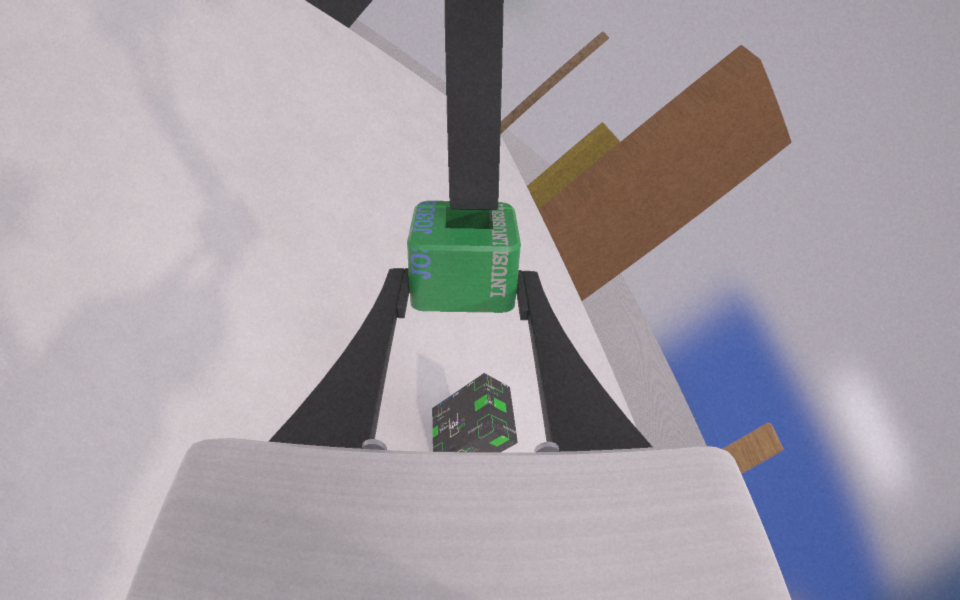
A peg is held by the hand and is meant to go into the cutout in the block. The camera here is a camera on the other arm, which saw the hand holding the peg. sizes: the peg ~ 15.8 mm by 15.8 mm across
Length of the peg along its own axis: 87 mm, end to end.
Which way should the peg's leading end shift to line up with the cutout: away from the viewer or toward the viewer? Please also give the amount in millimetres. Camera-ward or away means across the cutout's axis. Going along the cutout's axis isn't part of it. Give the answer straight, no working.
toward, 0.8 mm
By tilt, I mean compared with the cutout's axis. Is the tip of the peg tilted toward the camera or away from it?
away
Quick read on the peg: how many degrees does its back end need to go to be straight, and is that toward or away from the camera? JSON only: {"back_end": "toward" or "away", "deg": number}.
{"back_end": "away", "deg": 4}
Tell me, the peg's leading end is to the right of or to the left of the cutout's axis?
right
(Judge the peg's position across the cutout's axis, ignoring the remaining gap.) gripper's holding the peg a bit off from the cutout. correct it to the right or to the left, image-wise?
to the left
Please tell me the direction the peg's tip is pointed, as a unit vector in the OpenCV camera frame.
[-0.01, 0.76, 0.66]
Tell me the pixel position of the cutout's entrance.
[468, 217]
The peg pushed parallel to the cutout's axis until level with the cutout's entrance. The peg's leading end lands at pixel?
[474, 216]
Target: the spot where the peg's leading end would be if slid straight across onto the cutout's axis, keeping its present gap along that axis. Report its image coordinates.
[469, 200]
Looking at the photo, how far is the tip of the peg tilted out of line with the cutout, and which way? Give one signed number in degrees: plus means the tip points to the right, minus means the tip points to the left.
2°
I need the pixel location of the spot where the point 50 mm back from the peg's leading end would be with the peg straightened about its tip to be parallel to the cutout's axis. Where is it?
[480, 51]
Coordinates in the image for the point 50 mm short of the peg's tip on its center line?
[474, 53]
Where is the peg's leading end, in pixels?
[474, 199]
